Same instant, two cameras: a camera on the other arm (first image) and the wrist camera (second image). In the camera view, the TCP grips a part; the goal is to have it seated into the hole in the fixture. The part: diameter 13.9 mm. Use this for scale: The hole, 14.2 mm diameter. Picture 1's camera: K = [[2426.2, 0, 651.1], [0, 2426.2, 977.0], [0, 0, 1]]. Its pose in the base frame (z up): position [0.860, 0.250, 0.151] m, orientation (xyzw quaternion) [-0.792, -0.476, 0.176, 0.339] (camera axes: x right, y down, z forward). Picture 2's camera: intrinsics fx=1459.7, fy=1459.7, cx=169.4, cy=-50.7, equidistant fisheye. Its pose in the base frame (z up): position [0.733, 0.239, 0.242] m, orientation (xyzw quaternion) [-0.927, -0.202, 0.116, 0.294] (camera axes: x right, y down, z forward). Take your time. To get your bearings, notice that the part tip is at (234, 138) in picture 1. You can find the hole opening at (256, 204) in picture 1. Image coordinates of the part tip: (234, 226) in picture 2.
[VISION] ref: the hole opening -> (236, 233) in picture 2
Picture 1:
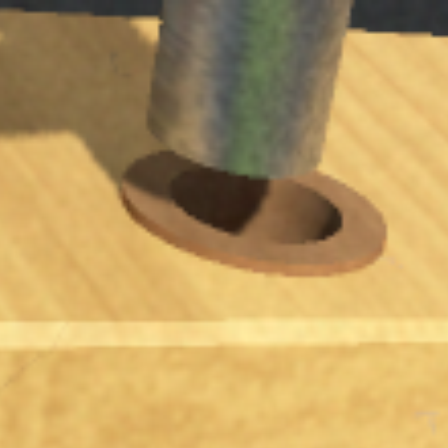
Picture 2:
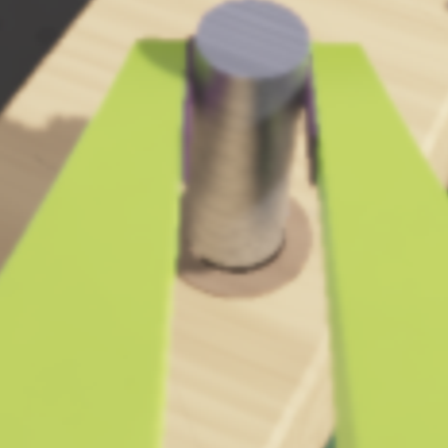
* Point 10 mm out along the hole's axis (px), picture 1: (274, 84)
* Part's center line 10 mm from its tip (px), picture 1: (255, 13)
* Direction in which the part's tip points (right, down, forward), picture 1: [-0.27, 0.75, 0.60]
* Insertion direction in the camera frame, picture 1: [-0.24, 0.76, 0.61]
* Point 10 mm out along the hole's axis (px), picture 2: (239, 189)
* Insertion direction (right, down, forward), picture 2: [-0.01, 0.75, 0.67]
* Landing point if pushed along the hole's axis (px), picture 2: (232, 251)
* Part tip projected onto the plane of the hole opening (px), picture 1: (224, 208)
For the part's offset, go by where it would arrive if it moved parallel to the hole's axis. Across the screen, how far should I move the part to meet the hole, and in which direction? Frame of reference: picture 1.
2.5 mm to the right
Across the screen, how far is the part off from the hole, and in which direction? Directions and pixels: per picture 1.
2.5 mm to the left
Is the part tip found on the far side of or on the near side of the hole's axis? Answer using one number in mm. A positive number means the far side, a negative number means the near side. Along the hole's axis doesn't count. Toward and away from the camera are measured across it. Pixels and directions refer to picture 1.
-2.1
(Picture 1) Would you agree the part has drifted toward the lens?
Yes
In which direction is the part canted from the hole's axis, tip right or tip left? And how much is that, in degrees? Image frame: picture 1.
Left, 1 degree
